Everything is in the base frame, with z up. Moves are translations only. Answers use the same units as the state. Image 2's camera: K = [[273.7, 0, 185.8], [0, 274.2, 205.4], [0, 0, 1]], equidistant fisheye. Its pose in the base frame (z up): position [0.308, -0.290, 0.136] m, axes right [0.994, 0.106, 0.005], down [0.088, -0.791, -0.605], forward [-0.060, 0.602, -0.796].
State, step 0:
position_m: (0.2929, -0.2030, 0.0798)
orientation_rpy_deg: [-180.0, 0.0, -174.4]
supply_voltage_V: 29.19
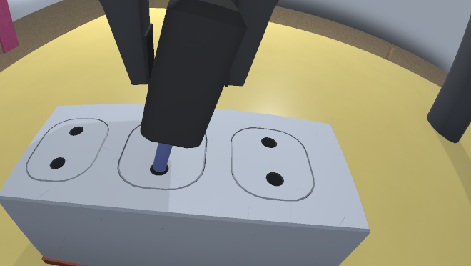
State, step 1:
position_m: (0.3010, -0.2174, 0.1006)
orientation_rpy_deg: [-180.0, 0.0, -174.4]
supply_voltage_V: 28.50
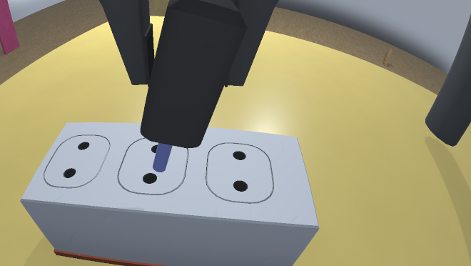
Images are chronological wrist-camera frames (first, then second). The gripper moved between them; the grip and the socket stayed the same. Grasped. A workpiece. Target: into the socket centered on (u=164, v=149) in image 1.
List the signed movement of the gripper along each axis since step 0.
(0.0081, -0.0144, 0.0208)

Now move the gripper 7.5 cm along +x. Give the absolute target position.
(0.3760, -0.2174, 0.1006)
